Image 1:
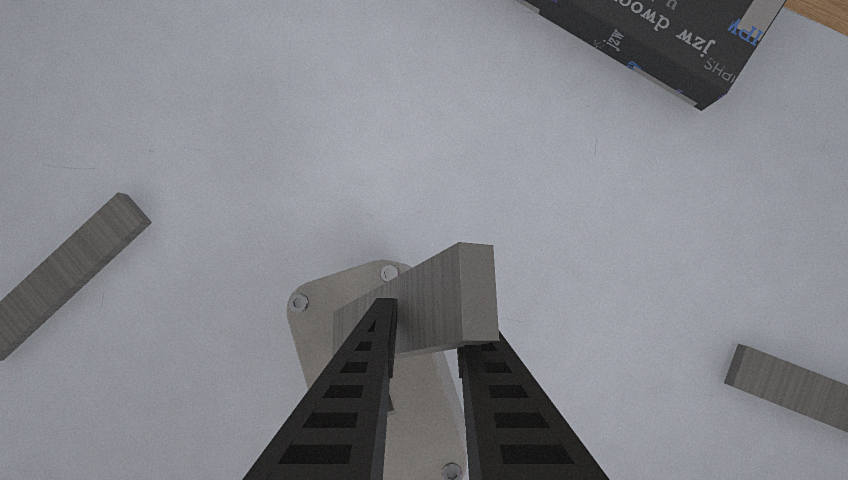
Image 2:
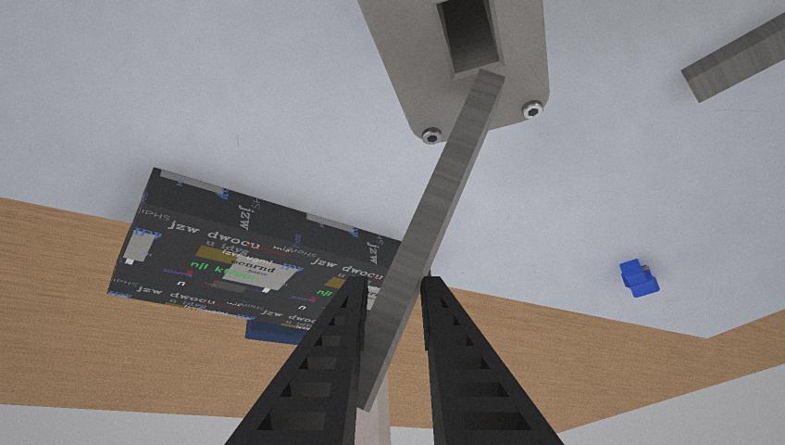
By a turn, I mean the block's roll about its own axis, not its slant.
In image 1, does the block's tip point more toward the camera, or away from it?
away
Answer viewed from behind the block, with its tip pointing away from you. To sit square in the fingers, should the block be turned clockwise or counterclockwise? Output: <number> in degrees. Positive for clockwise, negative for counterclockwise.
2
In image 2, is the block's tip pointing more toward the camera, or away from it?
away
